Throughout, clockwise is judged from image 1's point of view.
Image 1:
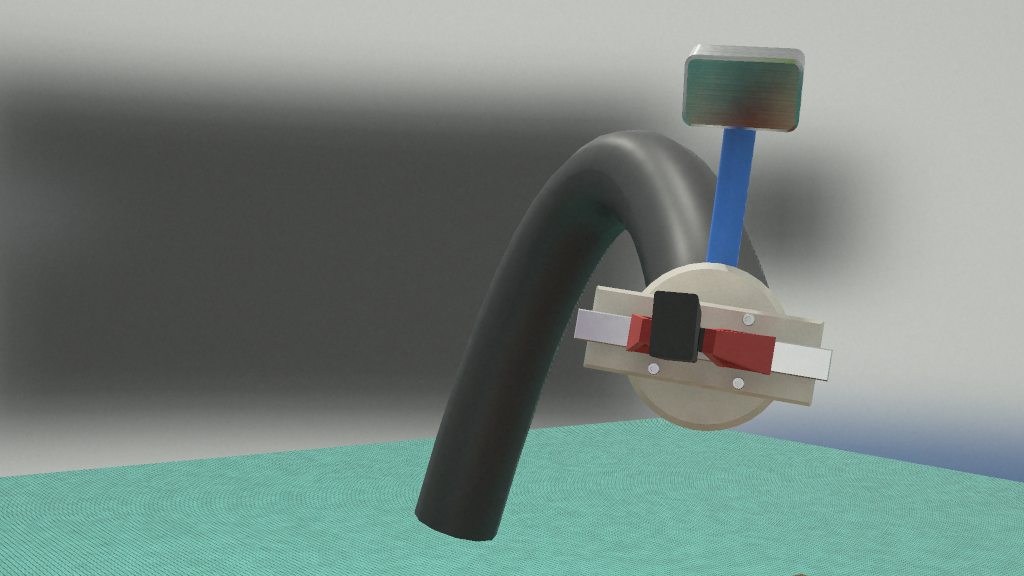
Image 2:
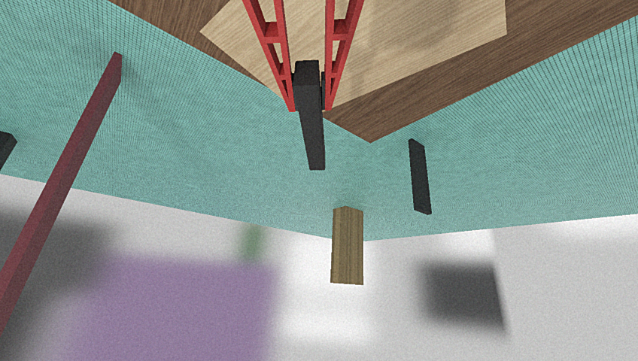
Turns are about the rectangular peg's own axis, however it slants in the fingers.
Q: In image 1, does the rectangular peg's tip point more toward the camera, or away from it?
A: toward
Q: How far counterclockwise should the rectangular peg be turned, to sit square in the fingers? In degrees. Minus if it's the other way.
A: -4
